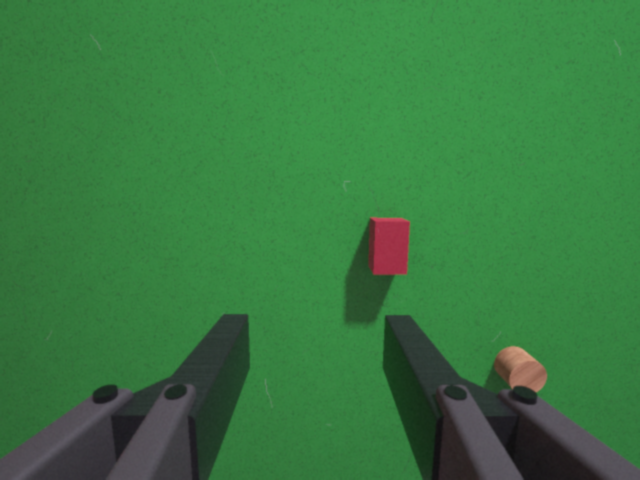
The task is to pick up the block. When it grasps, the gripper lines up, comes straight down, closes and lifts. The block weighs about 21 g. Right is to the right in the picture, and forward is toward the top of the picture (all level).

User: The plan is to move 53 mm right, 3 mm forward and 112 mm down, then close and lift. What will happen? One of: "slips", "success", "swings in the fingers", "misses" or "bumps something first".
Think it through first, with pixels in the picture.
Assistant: Open fingertips: (356, 261) and (426, 261)
Their height above the table: 27 mm
Way in: clear.
Between the pads: nothing. They close 2 mm short of it.
Answer: misses

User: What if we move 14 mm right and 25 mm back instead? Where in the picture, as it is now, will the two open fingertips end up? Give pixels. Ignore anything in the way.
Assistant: (287, 402) and (416, 402)

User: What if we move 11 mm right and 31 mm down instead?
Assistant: (286, 309) and (392, 310)

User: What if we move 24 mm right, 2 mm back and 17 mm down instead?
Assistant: (314, 327) and (431, 327)

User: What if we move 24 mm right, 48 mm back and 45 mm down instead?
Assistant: (314, 383) and (407, 383)

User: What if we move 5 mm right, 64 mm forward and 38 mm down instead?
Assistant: (272, 170) and (382, 171)

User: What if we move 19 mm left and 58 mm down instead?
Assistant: (237, 290) and (328, 291)

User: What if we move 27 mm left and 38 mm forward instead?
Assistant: (169, 242) and (311, 243)

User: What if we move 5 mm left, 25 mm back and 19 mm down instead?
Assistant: (250, 374) and (362, 374)
